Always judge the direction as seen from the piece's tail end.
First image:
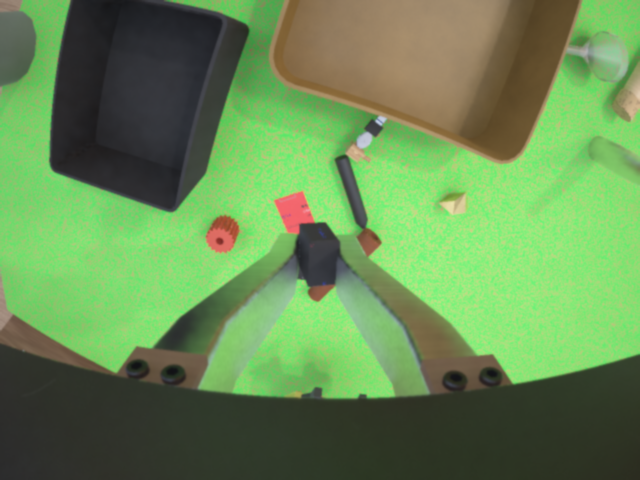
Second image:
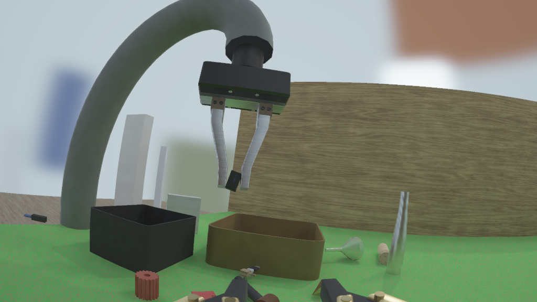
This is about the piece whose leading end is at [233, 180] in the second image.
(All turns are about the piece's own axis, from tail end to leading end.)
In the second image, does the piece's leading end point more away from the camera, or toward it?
toward
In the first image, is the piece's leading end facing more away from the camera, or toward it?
away
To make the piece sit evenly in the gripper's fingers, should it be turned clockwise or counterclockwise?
clockwise
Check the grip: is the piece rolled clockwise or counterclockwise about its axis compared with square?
counterclockwise
